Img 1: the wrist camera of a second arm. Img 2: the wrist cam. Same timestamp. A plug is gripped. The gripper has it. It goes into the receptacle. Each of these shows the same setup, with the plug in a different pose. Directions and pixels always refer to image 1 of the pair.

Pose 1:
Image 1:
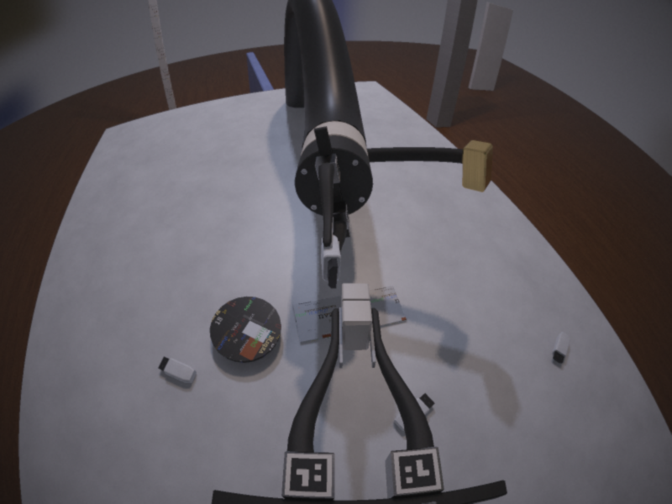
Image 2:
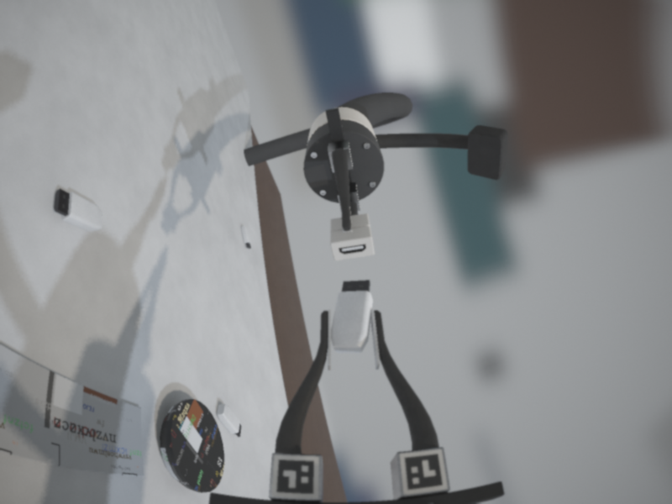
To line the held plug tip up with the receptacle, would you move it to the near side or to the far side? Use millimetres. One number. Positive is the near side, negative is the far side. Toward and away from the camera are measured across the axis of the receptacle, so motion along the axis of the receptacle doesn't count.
0
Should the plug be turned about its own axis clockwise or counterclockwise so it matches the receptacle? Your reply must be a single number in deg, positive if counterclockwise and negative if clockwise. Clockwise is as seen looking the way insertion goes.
-4
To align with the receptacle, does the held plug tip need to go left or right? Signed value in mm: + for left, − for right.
-11
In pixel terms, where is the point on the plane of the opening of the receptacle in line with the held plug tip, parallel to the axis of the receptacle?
[332, 298]
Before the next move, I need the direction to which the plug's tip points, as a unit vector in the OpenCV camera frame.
[0.08, 0.49, -0.87]

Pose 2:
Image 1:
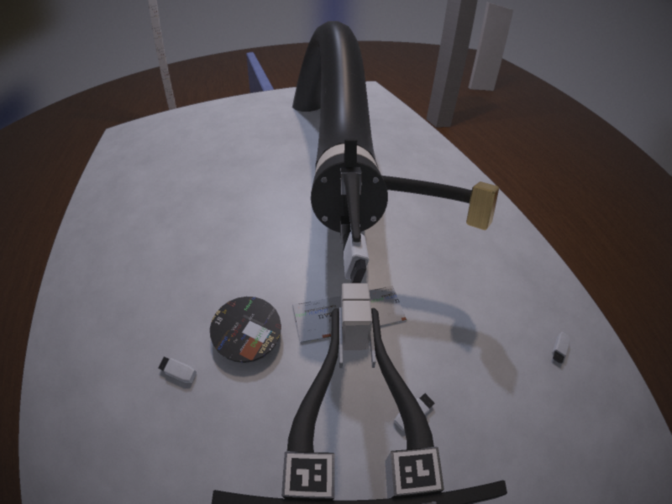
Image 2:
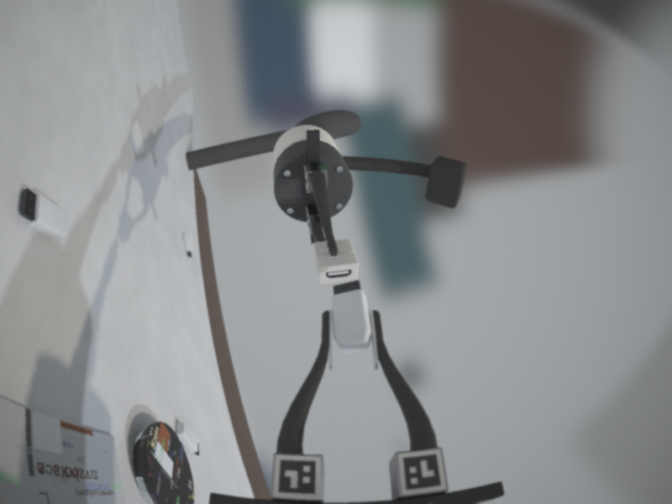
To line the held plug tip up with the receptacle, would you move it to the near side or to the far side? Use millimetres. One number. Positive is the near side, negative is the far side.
-2
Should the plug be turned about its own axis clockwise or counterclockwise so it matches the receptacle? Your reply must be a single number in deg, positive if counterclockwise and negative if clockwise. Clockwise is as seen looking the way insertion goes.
-16
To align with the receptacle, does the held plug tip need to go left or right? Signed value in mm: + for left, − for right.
3
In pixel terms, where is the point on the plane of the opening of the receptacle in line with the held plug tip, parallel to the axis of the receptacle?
[359, 295]
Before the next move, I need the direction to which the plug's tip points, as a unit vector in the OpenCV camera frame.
[0.02, 0.54, -0.84]
